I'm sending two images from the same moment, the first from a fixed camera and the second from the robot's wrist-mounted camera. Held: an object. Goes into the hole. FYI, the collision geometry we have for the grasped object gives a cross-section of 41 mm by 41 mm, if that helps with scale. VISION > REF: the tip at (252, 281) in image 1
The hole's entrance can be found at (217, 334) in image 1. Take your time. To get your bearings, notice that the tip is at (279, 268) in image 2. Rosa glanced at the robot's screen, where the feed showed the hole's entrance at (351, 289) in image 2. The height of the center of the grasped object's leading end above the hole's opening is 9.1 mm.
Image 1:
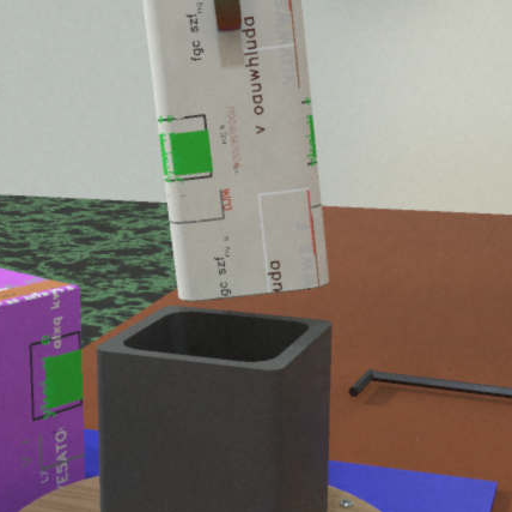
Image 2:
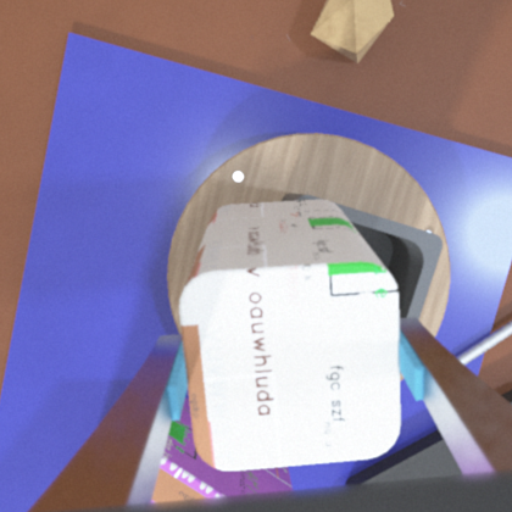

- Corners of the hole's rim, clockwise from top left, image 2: (308, 208), (429, 246), (391, 365), (271, 333)

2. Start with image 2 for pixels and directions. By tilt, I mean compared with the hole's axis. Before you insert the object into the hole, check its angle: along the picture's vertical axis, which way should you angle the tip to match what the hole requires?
Down

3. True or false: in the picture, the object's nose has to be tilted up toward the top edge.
False

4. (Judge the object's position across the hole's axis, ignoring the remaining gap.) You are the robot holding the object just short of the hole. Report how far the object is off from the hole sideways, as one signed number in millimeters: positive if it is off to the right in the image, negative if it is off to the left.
-23.9 mm
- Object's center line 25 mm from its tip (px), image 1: (242, 194)
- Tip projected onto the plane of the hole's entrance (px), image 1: (252, 312)

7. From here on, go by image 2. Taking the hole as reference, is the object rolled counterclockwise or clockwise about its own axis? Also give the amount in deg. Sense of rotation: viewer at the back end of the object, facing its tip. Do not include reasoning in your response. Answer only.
20 degrees counterclockwise

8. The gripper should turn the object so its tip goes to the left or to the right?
So the tip goes to the left.

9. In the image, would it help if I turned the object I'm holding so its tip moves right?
No
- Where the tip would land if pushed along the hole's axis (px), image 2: (277, 265)

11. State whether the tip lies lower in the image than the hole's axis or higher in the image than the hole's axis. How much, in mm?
8.4 mm higher

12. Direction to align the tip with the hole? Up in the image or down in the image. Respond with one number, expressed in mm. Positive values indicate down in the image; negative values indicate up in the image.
8.4
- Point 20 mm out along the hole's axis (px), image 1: (217, 261)
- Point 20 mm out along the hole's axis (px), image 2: (362, 299)

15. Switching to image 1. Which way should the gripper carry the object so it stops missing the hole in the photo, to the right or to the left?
It should carry it to the left.

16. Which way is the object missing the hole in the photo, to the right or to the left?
It's missing it to the right.
